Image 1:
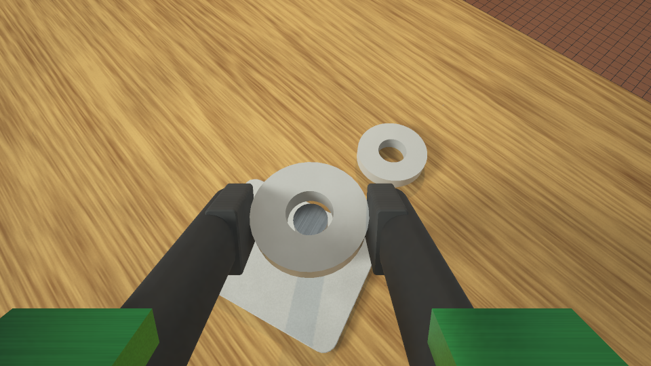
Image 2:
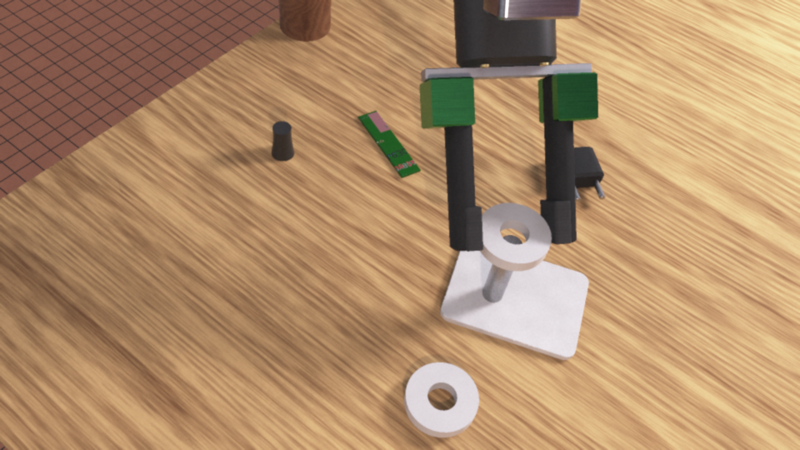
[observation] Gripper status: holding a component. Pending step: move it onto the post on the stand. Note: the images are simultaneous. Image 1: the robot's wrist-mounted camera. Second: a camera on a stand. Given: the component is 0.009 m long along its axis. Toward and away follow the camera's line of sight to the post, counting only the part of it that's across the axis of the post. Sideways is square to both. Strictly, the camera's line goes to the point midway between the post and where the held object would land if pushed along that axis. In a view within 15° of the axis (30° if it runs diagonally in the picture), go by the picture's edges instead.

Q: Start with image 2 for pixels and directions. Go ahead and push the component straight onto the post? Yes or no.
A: Yes. It's lined up and straight, so guide it straight on.
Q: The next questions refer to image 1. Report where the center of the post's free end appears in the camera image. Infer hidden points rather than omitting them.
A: [310, 219]
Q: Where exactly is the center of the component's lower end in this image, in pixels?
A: [310, 221]
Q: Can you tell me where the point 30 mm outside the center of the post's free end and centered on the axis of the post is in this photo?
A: [306, 182]
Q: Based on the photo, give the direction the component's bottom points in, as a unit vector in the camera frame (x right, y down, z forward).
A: [0.00, 0.48, 0.88]
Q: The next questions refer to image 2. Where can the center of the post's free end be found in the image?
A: [511, 244]
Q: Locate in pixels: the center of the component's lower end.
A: [511, 240]
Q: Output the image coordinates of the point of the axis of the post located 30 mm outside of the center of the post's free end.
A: [523, 213]
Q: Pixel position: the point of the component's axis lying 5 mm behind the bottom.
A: [513, 235]
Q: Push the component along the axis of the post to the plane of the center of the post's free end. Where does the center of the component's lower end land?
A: [511, 242]
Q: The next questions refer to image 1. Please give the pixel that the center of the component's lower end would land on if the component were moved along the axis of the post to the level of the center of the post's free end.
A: [310, 222]
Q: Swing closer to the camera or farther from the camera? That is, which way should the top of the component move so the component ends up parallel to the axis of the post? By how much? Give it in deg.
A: 0 degrees
